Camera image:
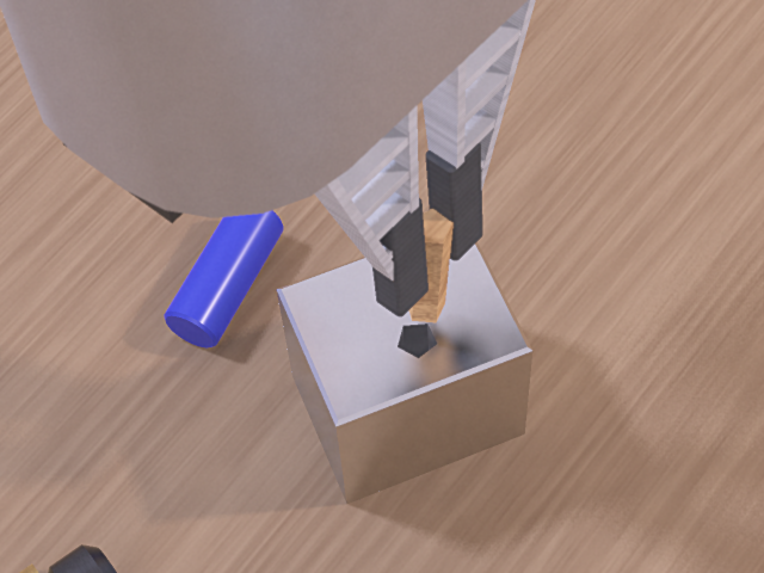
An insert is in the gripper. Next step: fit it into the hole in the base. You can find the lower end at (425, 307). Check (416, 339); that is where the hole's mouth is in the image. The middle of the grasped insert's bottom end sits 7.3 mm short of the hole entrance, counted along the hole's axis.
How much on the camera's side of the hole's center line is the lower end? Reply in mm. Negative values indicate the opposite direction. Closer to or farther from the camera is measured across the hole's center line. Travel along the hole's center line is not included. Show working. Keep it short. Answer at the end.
Lower end at (425, 307), hole at (416, 339)
Gap along the axis ≈ 7.3 mm
Pushed straight in, it lands at (425, 323)
Its miss has a component of 16.0 px further from the camera
Scale that way ≈ 4.03 px/mm
Offset = 16.0 / 4.03 = 4.0 mm
So: -4.0
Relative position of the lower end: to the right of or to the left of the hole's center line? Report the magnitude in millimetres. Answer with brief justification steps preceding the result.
Lower end at (425, 307), hole at (416, 339)
Gap along the axis ≈ 7.3 mm
Pushed straight in, it lands at (425, 323)
Its miss has a component of 9.3 px to the right
Scale that way ≈ 4.55 px/mm
Offset = 9.3 / 4.55 = 2.0 mm
So: right, 2.0 mm
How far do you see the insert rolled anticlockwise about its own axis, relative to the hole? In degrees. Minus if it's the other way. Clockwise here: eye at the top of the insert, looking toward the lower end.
27
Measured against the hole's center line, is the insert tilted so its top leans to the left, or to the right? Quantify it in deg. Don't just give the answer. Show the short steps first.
Lower end at (425, 307)
30 mm back along its center line: (430, 234)
If it were straight, that would be at (423, 237)
The difference has a component of 7.6 px to the right
At about 4.97 px/mm, that's 7.6 / 4.97 = 1.5 mm
Its top leans asin(1.5 / 30) = 3° that way, so its lower end points to the left
So: right, 3 degrees
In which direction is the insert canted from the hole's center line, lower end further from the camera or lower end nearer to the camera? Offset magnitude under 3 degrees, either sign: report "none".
none
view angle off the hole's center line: 27 degrees
